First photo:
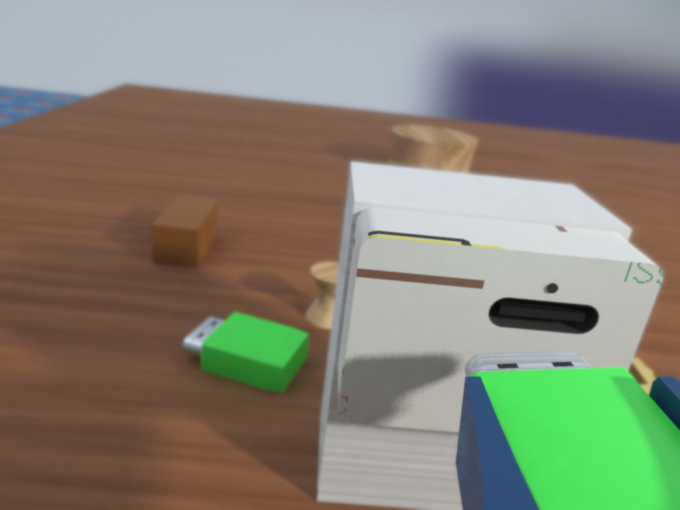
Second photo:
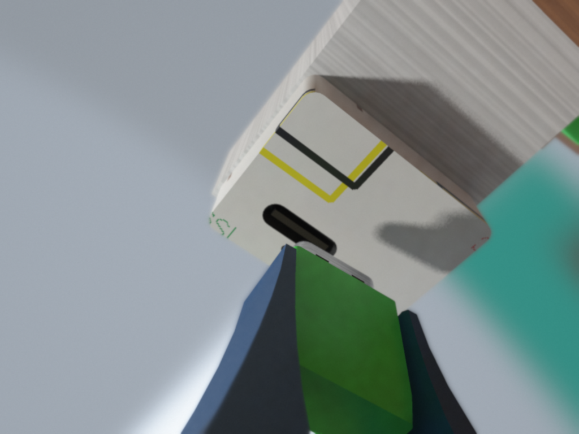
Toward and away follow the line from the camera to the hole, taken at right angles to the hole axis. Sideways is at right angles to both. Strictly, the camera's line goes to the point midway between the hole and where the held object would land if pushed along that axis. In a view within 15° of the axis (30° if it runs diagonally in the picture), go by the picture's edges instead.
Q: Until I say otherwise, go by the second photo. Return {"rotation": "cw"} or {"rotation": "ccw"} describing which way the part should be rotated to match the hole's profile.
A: {"rotation": "cw"}
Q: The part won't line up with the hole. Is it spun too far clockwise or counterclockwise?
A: It's spun 6° too far counterclockwise.
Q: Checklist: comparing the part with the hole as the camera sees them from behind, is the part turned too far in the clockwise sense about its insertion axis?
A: No
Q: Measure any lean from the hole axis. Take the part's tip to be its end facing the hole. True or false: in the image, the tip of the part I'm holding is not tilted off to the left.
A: True
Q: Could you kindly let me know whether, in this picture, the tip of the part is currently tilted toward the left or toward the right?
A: The tip is tilted toward the right.
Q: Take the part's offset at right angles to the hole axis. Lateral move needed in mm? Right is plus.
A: -7.5 mm
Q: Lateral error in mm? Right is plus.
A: 7.5 mm
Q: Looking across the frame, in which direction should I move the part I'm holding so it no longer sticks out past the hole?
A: To the left.
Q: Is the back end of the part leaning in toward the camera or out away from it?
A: toward
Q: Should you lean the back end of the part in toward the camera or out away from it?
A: away
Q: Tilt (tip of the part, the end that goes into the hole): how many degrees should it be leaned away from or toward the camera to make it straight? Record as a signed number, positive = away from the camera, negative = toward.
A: -2°
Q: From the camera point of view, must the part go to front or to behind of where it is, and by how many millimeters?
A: To front, 1.8 mm
